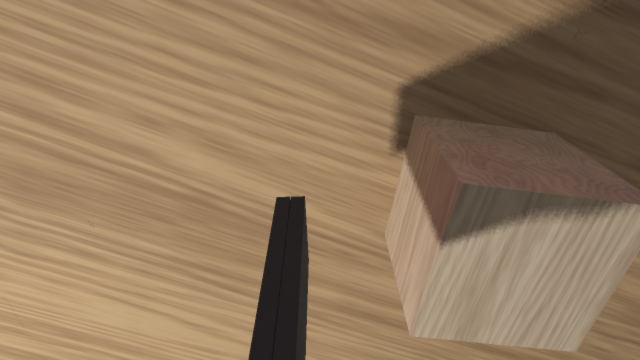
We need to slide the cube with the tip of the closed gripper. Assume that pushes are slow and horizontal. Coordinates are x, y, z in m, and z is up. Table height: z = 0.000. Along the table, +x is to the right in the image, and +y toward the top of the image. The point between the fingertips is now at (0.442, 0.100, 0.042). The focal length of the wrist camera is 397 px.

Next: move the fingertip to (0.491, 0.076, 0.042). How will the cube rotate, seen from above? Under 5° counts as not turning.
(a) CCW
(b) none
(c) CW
a
